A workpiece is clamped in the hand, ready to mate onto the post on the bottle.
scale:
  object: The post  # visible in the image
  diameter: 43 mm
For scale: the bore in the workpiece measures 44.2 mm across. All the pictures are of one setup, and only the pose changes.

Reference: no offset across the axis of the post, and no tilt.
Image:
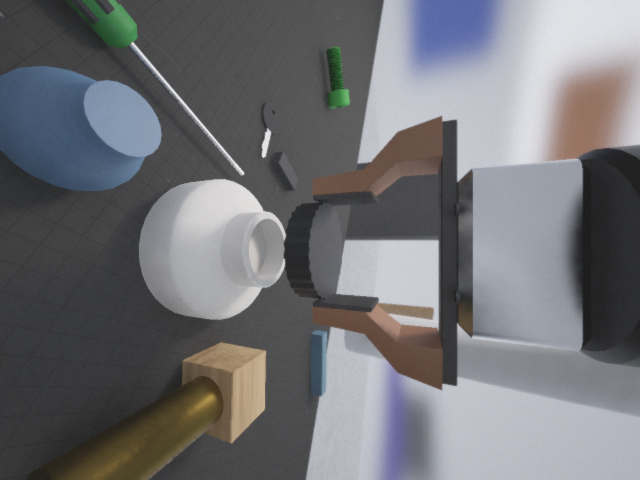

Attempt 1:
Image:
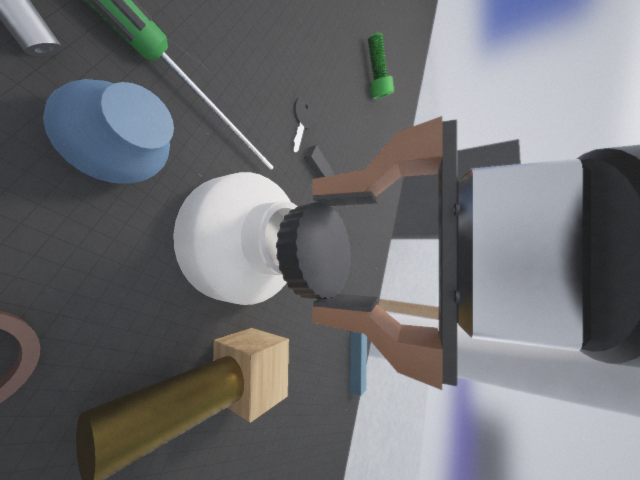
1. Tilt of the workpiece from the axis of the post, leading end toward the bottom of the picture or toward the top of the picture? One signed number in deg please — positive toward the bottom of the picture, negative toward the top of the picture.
6.8
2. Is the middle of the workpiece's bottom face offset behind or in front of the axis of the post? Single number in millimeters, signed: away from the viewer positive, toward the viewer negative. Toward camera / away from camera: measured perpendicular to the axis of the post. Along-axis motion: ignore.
0
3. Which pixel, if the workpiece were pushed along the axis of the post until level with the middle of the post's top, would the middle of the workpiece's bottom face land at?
(287, 251)
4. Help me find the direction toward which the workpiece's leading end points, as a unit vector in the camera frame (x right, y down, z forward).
[-0.82, 0.12, 0.55]
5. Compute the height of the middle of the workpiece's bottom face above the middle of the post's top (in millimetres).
15 mm

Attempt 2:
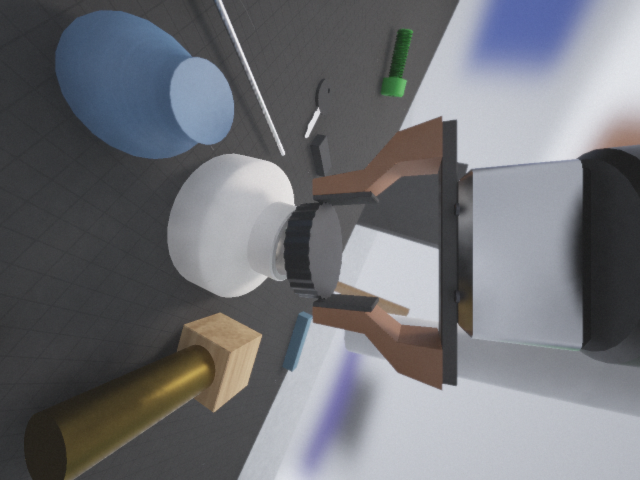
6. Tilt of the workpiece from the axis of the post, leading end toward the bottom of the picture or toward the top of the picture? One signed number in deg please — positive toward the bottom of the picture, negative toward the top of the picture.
17.2
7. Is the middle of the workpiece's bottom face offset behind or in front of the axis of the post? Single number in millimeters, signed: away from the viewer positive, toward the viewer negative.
-4
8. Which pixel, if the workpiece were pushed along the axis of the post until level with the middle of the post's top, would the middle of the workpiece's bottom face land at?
(291, 244)
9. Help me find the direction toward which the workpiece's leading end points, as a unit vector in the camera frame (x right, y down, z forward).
[-0.93, 0.00, 0.36]
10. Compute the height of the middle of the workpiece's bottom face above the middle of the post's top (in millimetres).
10 mm

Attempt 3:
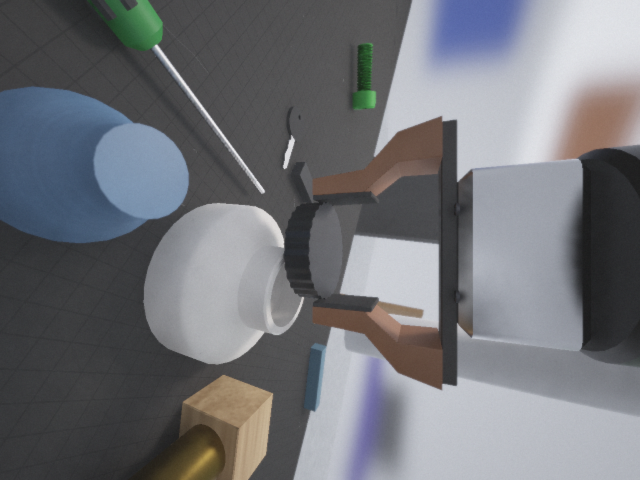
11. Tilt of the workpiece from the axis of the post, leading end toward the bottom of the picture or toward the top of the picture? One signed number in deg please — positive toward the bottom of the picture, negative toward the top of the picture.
6.4
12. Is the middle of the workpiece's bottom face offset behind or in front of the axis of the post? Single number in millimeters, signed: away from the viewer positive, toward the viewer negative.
5
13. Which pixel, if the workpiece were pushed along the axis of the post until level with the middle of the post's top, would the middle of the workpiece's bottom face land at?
(302, 249)
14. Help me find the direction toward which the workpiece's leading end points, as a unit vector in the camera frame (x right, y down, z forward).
[-0.93, 0.00, 0.36]
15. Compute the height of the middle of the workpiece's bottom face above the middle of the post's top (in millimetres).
3 mm

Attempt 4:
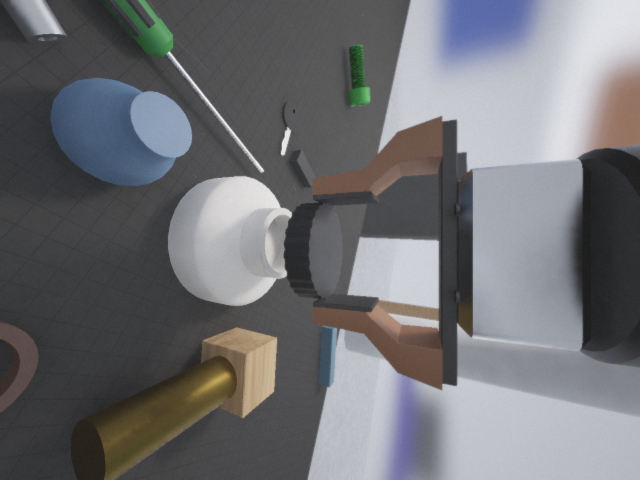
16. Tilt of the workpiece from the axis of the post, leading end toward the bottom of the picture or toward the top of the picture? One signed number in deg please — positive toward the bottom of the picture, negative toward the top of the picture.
2.8
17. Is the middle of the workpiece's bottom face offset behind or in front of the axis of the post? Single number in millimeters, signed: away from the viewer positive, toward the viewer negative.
-10
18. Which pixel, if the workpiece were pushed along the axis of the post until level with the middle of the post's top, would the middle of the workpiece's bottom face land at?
(273, 247)
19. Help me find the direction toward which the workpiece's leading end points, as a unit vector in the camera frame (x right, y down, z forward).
[-0.93, 0.00, 0.36]
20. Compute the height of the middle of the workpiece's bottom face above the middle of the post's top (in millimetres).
22 mm

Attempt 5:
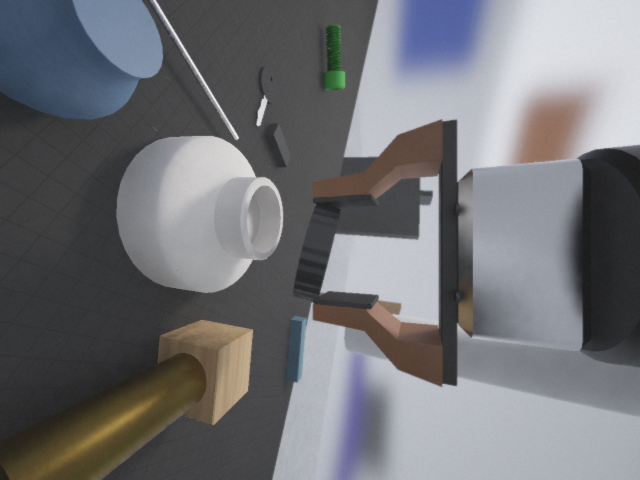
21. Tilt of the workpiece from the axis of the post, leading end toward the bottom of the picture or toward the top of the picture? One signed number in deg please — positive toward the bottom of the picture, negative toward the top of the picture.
-9.8
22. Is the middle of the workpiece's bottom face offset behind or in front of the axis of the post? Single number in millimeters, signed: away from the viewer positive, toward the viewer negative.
5
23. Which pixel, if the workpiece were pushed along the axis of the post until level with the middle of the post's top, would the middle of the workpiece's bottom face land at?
(269, 246)
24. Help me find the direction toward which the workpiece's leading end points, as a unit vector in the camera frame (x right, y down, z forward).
[-0.97, -0.24, 0.01]
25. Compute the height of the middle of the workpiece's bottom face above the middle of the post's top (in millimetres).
22 mm
